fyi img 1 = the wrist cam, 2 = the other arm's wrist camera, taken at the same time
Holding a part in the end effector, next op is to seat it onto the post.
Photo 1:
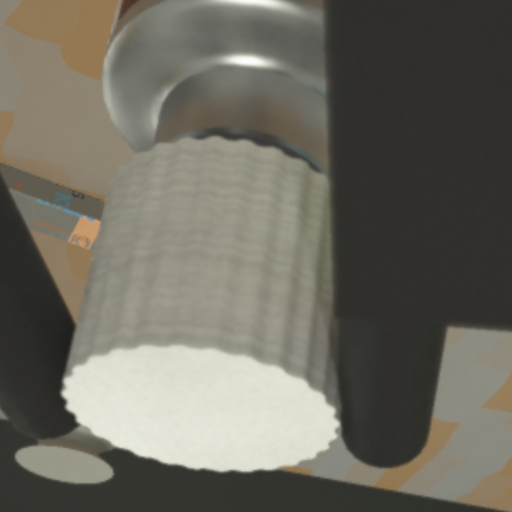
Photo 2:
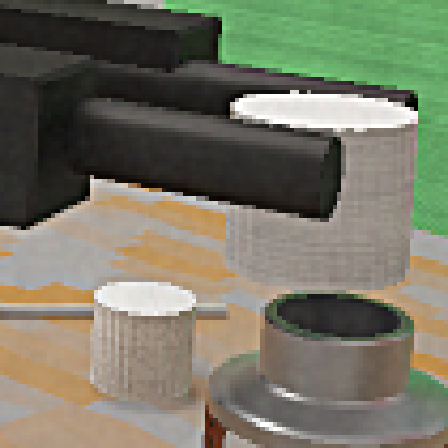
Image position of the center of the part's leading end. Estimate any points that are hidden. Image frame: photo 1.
(232, 223)
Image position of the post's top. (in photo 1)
(243, 196)
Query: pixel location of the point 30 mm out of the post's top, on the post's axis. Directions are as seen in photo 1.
(208, 408)
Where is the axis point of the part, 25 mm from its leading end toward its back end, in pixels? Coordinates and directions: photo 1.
(203, 408)
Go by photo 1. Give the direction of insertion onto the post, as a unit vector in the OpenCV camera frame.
[0.09, -0.90, 0.43]
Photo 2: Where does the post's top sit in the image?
(338, 315)
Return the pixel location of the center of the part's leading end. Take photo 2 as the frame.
(315, 265)
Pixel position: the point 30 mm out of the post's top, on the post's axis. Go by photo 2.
(354, 136)
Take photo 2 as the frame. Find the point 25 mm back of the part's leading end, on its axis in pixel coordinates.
(324, 115)
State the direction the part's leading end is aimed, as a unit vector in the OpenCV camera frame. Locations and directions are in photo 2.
[-0.03, 0.98, 0.20]
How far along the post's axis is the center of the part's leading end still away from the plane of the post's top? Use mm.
7.6 mm
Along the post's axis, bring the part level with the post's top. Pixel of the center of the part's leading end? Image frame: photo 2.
(311, 309)
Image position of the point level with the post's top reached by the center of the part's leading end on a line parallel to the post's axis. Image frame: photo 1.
(240, 173)
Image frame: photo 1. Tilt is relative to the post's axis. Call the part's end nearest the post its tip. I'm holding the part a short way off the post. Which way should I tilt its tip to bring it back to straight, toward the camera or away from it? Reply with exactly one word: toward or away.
toward
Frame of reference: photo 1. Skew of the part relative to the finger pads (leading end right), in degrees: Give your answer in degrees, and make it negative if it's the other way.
-1
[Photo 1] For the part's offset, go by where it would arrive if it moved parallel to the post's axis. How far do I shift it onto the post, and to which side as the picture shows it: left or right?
0.8 mm to the right
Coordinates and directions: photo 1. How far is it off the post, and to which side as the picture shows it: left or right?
0.8 mm to the left
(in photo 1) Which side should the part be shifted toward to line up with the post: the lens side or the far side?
the far side
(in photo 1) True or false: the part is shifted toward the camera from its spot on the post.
True
